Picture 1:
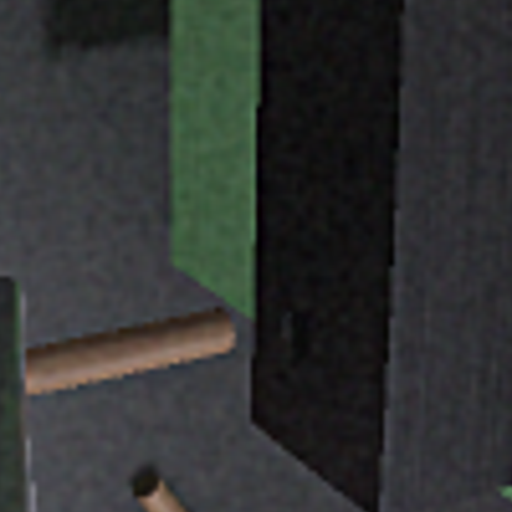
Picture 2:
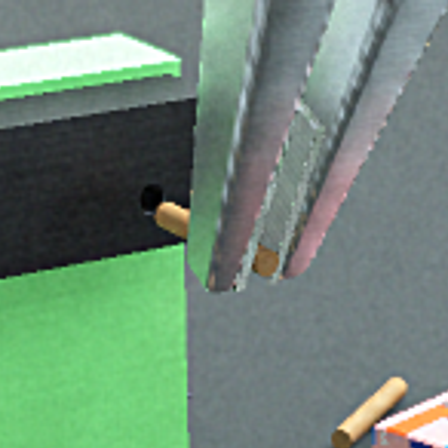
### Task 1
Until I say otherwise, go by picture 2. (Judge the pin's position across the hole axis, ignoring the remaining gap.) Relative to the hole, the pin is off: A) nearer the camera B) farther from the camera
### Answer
A
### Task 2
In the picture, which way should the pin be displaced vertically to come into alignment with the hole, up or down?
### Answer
Up
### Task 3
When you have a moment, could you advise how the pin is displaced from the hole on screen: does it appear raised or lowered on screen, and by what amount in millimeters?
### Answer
Lowered, 2 mm
